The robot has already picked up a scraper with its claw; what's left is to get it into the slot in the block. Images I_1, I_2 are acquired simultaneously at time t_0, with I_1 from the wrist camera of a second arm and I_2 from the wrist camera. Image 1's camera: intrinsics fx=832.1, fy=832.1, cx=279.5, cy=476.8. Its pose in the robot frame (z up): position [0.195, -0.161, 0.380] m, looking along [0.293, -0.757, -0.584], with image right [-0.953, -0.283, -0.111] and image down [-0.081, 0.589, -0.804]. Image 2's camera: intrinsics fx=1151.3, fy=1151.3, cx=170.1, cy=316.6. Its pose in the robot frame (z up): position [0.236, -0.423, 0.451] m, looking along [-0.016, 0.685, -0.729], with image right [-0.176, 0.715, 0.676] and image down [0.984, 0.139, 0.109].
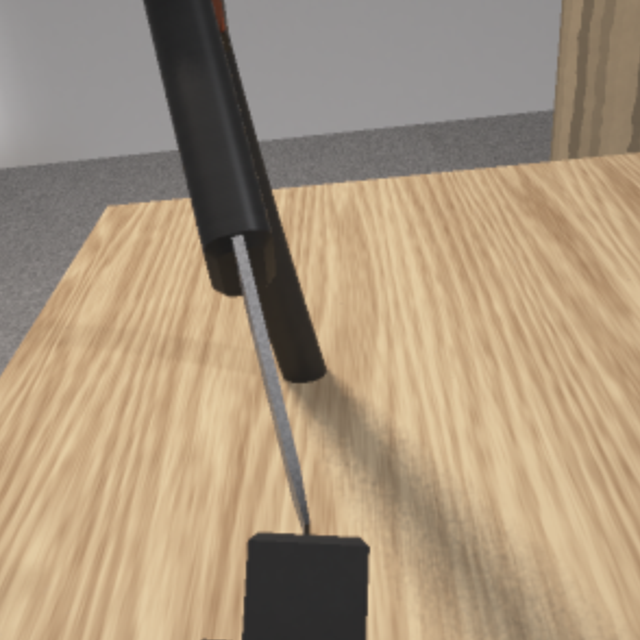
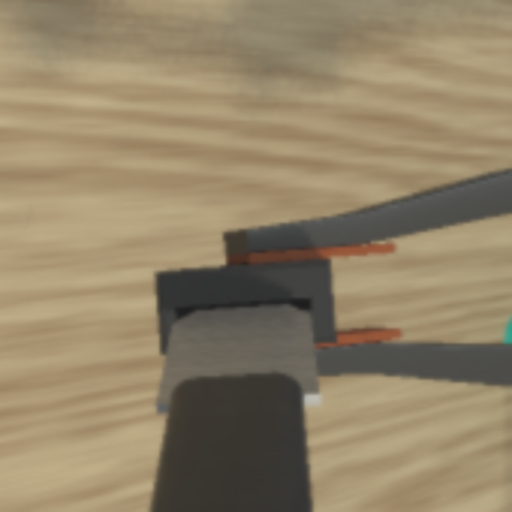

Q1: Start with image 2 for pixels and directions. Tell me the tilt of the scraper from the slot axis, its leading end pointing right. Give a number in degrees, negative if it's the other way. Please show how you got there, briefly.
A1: Leading end at (242, 309)
50 mm back along its center line: (237, 414)
If it were straight, that would be at (241, 324)
The difference has a component of 4.0 px left
At about 6.47 px/mm, that's 4.0 / 6.47 = 0.6 mm
Its back end leans asin(0.6 / 50) = 1° that way, so its leading end points right
Final answer: 1
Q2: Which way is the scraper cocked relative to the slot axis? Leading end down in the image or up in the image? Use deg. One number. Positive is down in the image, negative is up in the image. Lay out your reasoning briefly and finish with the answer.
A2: Leading end at (242, 309)
50 mm back along its center line: (237, 414)
If it were straight, that would be at (241, 324)
The difference has a component of 92.1 px down in the image
At about 6.44 px/mm, that's 92.1 / 6.44 = 14.3 mm
Its back end leans asin(14.3 / 50) = 17° that way, so its leading end points up in the image
Final answer: -17
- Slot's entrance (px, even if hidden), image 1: (307, 545)
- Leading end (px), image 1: (307, 532)
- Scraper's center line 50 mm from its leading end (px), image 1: (238, 252)
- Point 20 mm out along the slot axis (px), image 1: (313, 422)
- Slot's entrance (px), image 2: (243, 308)
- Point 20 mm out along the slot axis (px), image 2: (243, 313)
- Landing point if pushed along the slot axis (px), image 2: (242, 309)
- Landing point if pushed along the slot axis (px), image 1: (307, 545)
